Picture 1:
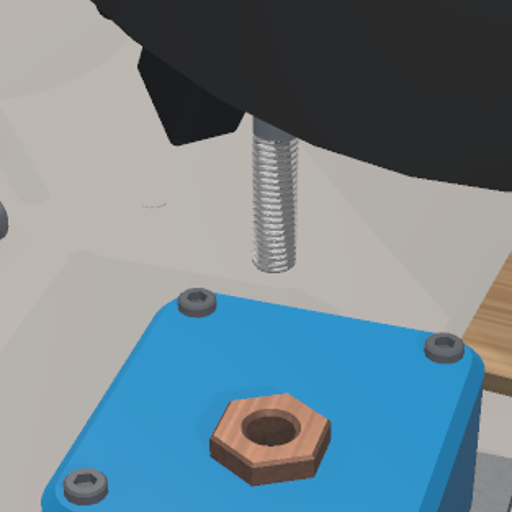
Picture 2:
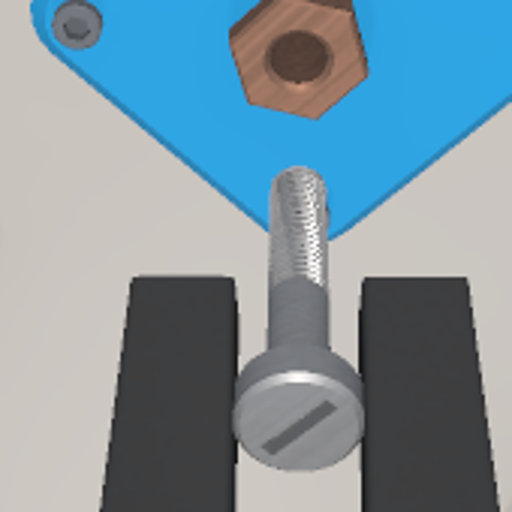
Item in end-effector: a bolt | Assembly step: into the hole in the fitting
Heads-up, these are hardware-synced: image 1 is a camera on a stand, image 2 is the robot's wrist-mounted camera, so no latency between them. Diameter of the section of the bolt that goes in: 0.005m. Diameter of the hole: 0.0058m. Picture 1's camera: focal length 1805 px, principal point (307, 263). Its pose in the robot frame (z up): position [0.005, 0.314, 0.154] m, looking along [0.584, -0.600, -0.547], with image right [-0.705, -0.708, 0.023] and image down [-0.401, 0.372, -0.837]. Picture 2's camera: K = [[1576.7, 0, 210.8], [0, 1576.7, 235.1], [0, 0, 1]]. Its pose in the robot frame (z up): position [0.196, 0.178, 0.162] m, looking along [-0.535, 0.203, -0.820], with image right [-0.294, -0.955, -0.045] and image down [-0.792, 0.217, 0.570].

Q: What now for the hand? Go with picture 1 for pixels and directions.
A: It's lined up and straight, so push it straight in.
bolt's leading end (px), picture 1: (273, 261)
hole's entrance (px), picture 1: (271, 427)
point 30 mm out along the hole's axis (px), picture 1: (274, 207)
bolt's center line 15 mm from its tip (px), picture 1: (275, 142)
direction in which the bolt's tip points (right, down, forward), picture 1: [-0.02, 0.84, 0.55]
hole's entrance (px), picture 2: (298, 61)
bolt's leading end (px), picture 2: (298, 188)
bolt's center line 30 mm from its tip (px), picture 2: (298, 415)
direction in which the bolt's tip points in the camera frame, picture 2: [0.04, -0.57, 0.82]
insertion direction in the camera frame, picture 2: [0.04, -0.57, 0.82]
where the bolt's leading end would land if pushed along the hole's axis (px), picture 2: (298, 62)
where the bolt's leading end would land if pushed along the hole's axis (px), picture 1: (271, 427)
